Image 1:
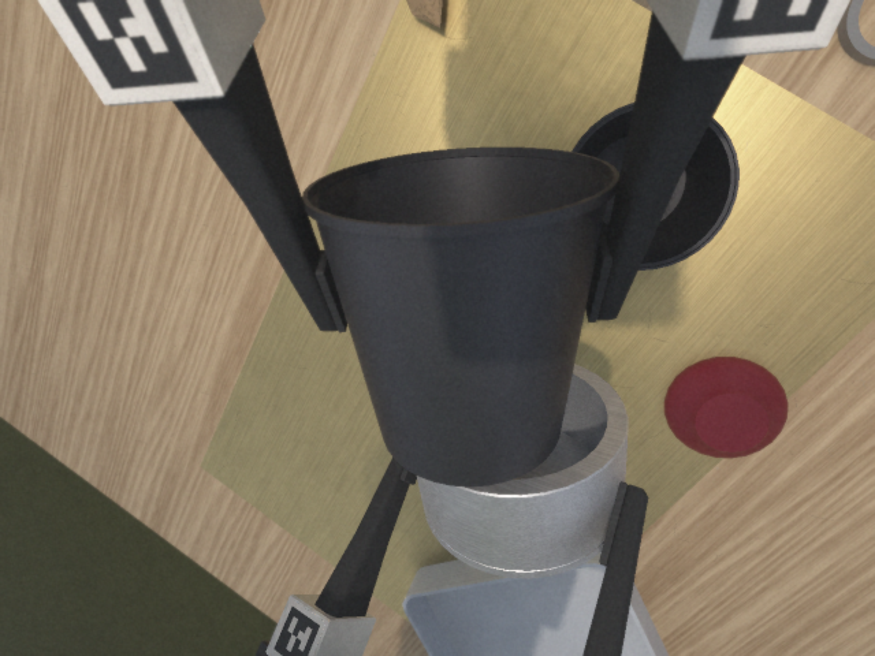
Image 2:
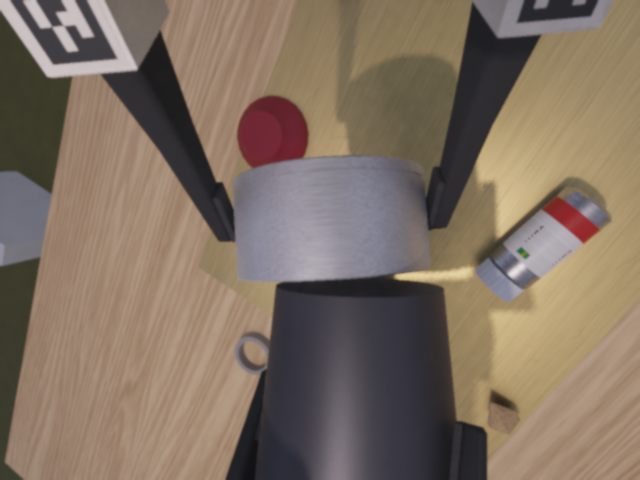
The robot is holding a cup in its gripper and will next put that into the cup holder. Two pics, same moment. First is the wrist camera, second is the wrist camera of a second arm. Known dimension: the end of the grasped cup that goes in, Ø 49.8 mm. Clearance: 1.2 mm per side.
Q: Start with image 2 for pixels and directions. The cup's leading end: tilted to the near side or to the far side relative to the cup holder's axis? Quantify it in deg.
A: near side, 1°
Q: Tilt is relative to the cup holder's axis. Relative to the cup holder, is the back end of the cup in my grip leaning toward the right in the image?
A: No
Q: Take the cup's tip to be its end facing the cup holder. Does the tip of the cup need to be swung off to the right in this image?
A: No.
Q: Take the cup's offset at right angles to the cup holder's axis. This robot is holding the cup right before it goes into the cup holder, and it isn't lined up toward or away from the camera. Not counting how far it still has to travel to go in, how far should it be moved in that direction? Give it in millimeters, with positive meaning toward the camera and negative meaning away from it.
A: -11.1 mm
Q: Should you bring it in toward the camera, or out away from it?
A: Out away from it
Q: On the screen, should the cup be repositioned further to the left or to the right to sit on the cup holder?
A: It should be repositioned further to the left.
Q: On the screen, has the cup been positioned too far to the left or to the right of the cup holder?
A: It has been positioned too far to the right.
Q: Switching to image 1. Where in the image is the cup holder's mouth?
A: (513, 412)
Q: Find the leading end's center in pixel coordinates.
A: (470, 418)
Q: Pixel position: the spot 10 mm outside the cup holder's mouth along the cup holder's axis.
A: (510, 384)
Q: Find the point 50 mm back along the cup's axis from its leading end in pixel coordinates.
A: (461, 250)
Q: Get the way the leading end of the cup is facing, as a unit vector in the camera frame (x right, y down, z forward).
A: [0.07, 0.87, 0.49]
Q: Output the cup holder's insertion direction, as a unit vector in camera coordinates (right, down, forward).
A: [0.14, 0.87, 0.47]
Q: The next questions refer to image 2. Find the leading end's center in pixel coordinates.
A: (358, 285)
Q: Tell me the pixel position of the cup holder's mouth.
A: (333, 272)
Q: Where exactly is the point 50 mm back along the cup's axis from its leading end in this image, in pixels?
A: (356, 450)
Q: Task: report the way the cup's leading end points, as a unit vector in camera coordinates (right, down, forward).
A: [0.01, -1.00, 0.01]
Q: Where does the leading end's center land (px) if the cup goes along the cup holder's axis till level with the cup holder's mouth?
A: (357, 273)
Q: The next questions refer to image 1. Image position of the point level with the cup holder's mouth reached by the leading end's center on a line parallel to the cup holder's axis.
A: (471, 428)
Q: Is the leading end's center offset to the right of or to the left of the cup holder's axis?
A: left
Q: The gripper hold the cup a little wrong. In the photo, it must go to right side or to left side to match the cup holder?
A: Right side
